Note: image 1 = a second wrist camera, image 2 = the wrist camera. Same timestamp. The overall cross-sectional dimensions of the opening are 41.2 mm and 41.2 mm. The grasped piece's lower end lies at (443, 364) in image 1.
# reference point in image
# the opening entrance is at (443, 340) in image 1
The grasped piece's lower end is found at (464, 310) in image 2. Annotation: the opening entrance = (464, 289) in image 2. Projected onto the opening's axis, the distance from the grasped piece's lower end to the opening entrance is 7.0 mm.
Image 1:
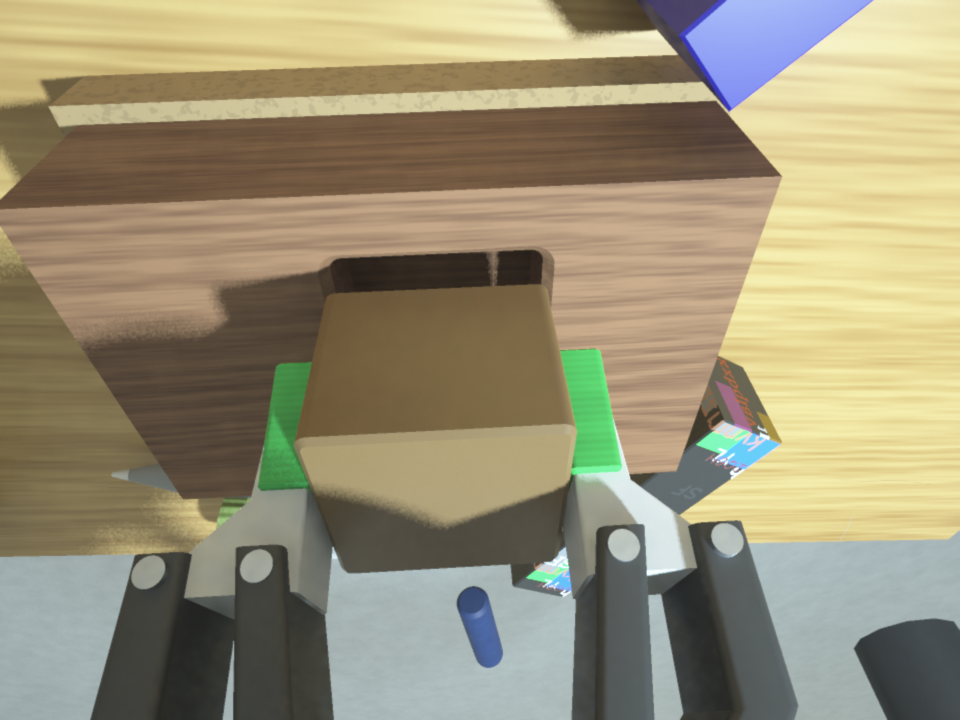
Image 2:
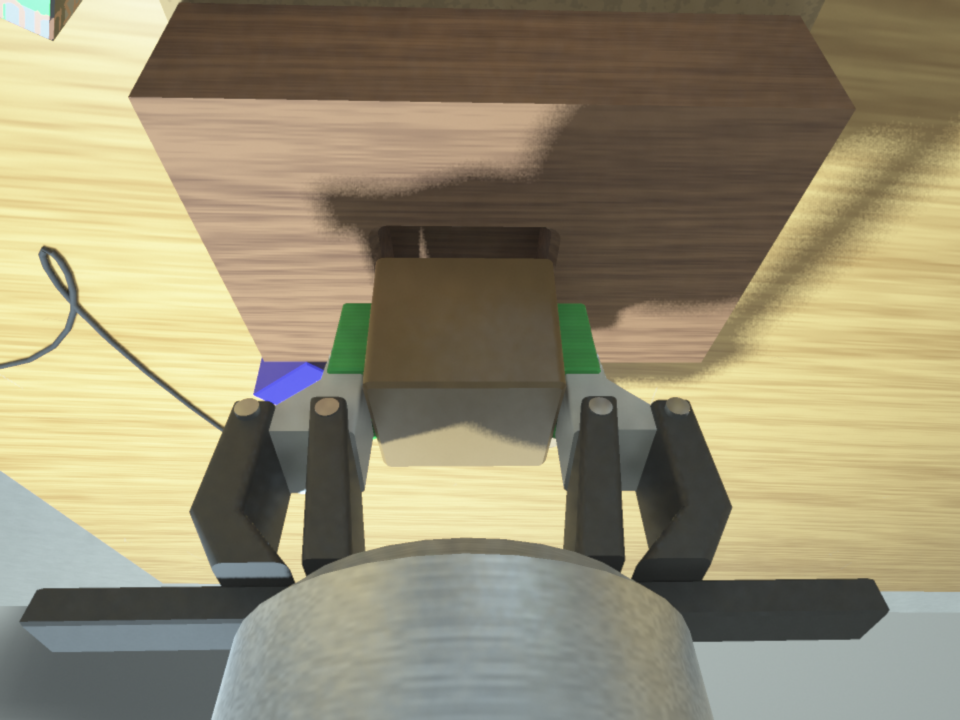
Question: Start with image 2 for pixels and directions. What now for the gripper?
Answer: It's lined up and straight, so guide it straight in.
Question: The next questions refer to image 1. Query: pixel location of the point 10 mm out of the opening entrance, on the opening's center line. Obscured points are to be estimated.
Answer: (443, 373)
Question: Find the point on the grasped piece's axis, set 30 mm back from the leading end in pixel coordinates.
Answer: (444, 490)
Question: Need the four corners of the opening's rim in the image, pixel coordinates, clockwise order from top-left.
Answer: (326, 264), (545, 254), (535, 399), (361, 408)
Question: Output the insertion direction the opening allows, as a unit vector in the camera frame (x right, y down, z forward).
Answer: [-0.06, -0.69, 0.72]
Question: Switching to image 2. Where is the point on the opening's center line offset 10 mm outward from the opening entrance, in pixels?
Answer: (464, 320)
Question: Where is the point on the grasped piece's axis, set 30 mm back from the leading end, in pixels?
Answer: (464, 415)
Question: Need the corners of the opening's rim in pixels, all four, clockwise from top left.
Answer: (375, 231), (553, 233), (535, 335), (393, 334)
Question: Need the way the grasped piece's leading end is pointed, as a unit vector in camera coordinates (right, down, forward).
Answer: [-0.02, -0.83, 0.56]
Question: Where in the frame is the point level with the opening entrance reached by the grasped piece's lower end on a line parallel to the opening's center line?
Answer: (464, 288)
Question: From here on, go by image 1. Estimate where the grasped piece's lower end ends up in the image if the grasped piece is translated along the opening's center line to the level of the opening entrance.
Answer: (443, 341)
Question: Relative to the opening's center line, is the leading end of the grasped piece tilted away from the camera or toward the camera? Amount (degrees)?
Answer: 0 degrees
